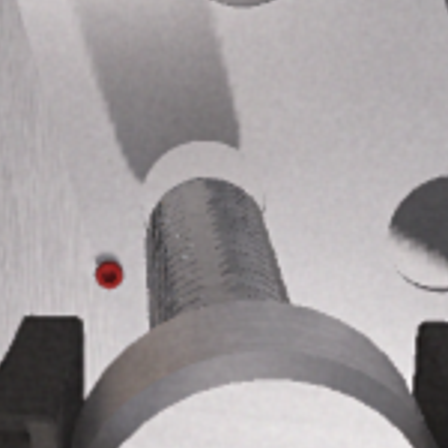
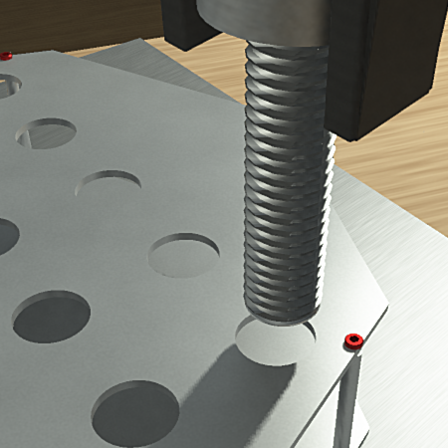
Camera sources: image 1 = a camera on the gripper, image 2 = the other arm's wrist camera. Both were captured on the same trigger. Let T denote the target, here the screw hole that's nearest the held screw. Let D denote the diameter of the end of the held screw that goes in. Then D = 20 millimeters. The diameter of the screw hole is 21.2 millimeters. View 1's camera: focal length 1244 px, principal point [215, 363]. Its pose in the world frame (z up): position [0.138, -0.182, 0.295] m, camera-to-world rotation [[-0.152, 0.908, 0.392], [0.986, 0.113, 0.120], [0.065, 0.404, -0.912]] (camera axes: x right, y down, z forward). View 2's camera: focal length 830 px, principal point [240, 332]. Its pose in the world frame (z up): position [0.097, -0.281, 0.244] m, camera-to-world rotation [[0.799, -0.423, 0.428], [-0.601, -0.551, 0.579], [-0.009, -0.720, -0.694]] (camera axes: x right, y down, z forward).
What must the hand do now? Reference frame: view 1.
Move the held screw 0.6 mm right and 1.9 mm toward the camera. Then guide it straight in.
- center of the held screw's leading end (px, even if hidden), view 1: [205, 234]
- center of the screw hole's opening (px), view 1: [203, 202]
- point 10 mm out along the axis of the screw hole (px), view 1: [206, 220]
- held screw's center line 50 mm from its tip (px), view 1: [229, 364]
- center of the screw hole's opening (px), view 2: [275, 336]
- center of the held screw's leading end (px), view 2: [282, 302]
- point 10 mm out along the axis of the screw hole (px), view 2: [276, 308]
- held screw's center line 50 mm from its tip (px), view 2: [290, 124]
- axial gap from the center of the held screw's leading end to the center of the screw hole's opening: 10.8 mm
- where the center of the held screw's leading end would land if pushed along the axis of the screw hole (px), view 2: [281, 333]
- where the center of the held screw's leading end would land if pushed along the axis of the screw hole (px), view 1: [201, 214]
